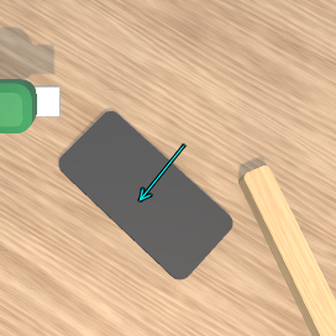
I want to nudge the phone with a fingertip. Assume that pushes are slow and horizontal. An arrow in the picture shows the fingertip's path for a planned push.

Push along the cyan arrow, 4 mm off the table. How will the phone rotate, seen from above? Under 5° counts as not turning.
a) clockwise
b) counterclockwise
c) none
c
